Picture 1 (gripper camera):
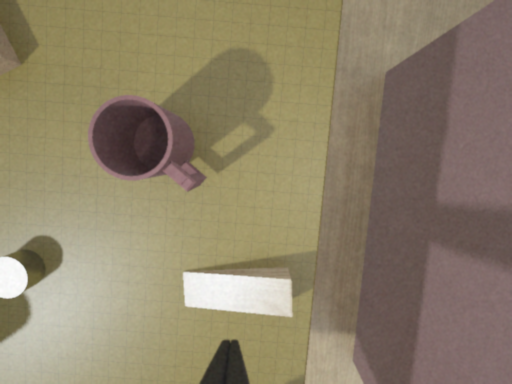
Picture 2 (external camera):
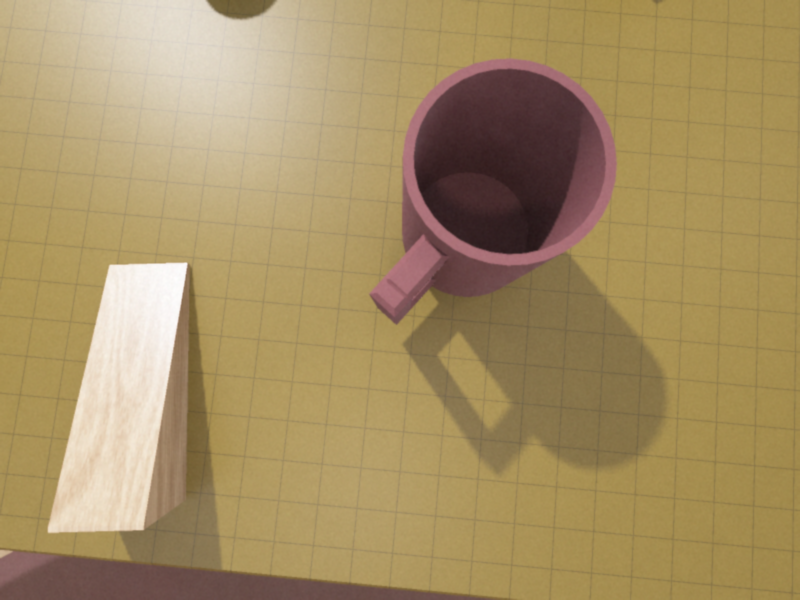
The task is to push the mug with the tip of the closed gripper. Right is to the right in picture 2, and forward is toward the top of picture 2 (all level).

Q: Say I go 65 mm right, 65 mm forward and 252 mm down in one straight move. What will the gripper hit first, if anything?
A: The mug
